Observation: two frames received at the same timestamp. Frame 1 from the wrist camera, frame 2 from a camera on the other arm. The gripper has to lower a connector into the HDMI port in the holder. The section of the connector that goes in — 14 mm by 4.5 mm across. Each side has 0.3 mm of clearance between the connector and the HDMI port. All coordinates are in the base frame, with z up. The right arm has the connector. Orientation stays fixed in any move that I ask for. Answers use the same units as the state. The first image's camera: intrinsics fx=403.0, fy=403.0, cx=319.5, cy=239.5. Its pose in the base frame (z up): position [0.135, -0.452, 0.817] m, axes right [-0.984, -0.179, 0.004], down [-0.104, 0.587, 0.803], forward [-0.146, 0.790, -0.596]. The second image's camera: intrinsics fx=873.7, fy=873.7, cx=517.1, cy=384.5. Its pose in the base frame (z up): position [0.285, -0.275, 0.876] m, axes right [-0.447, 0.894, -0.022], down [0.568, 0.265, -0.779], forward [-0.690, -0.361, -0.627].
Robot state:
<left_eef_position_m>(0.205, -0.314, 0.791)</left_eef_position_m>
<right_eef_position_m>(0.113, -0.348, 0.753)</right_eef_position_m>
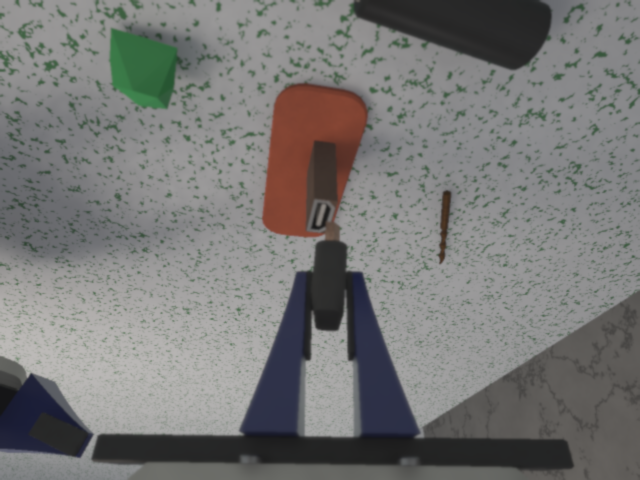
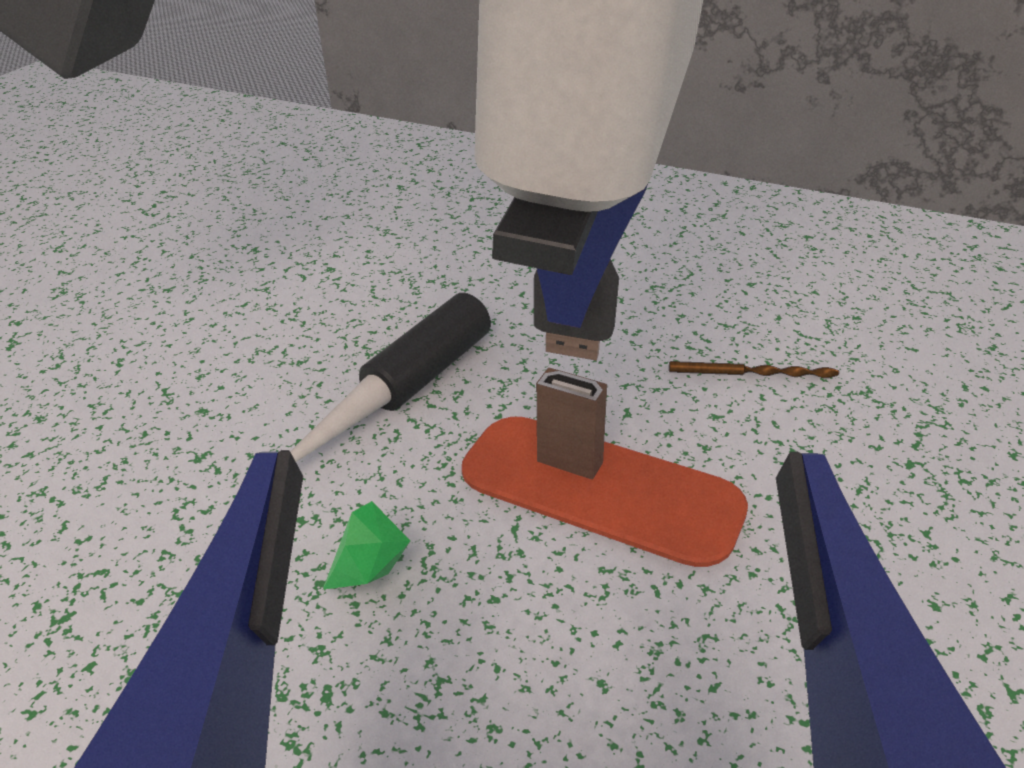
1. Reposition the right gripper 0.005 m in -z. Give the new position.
(0.113, -0.348, 0.748)
